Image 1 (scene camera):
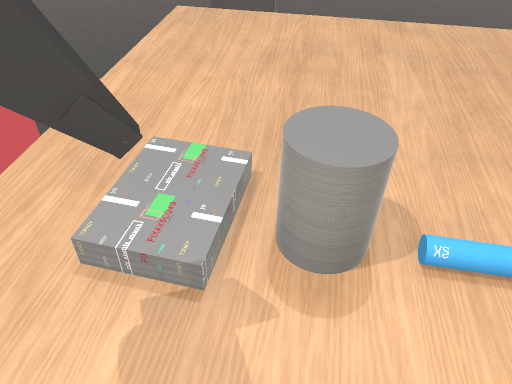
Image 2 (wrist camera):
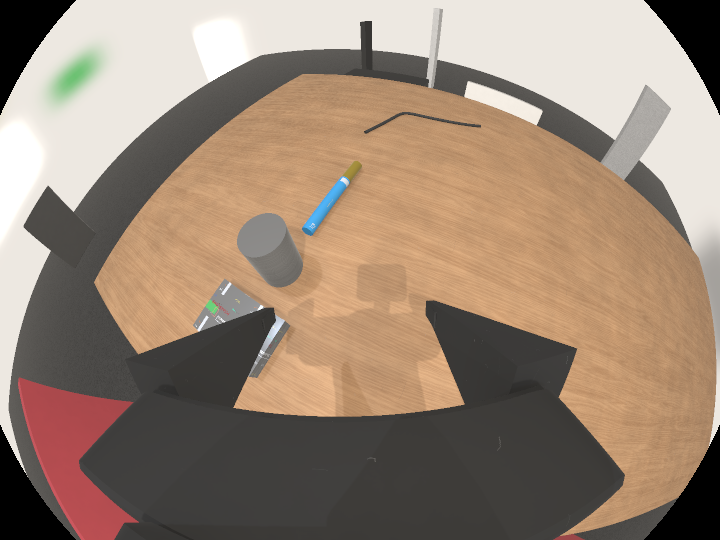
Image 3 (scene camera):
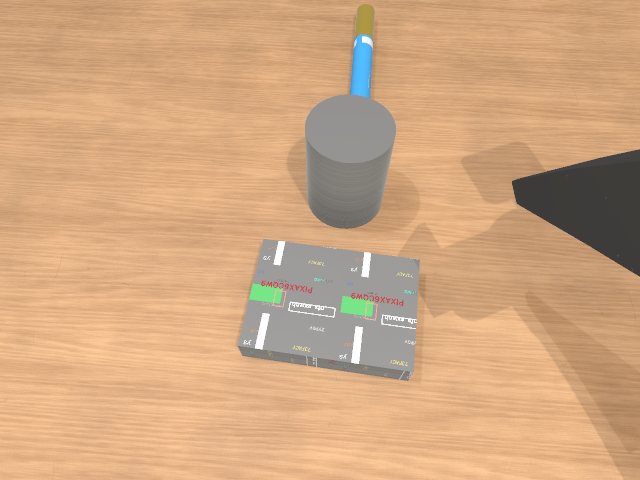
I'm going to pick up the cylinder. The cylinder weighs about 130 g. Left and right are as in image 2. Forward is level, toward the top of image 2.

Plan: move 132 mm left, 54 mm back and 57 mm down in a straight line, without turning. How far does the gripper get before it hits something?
All the way
